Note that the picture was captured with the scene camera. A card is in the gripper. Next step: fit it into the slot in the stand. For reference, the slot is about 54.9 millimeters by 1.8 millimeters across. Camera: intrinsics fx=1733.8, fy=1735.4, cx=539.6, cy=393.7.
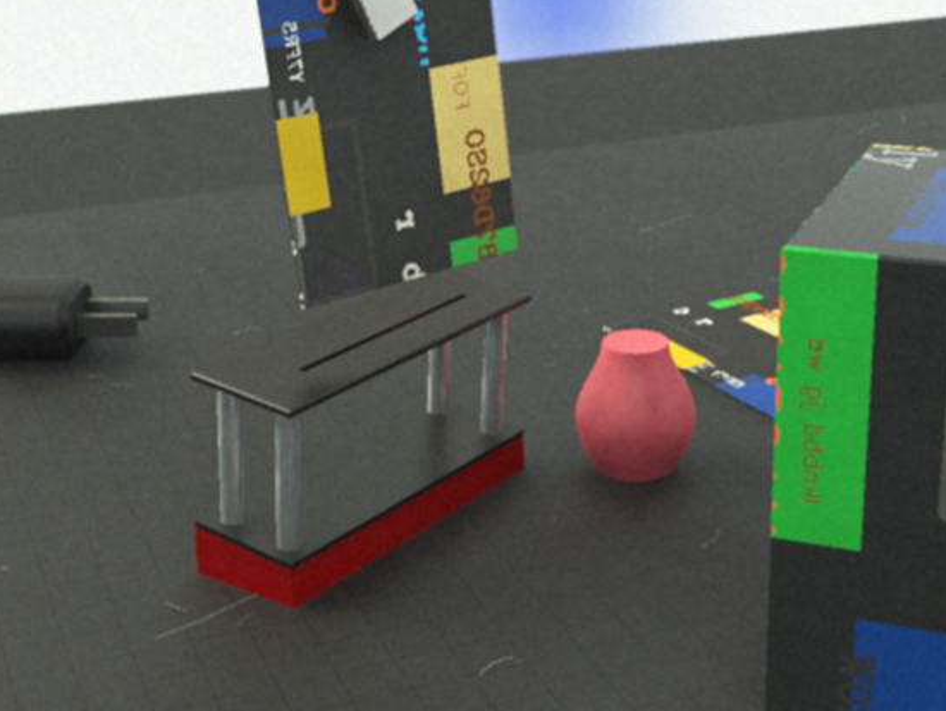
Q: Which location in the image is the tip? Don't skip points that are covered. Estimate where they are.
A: x=414, y=278

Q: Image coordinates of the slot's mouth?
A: x=387, y=330

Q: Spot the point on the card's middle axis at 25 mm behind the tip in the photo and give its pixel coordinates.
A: x=399, y=163

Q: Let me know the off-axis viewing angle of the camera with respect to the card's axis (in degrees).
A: 75

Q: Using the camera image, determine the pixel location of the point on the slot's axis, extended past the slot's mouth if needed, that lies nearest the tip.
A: x=388, y=283

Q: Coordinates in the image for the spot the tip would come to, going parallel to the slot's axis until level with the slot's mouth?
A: x=412, y=325

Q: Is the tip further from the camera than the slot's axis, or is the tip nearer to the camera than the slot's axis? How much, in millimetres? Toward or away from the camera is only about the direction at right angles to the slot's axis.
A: 3.2 mm further

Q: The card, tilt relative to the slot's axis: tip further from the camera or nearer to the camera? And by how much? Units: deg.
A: 6° nearer

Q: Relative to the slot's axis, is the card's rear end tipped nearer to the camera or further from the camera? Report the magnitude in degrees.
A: 6° further

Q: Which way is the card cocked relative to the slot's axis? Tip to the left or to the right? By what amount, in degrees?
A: 8° right

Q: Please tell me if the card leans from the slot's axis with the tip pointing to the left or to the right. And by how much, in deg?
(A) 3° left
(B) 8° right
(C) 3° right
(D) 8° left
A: B

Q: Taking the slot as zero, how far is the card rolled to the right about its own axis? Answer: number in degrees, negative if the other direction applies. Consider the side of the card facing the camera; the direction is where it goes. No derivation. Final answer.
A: -19
